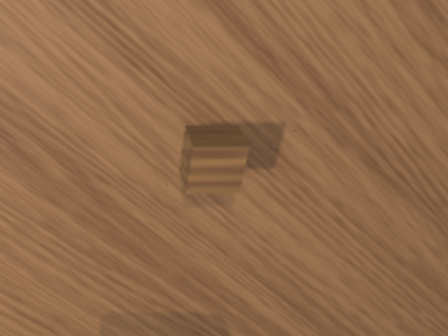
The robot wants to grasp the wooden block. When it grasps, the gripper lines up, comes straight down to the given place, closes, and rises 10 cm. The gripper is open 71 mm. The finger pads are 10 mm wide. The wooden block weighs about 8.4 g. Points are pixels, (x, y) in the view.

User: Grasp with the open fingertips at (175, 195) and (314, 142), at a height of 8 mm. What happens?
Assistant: A finger catches its edge, and pushes it aside.
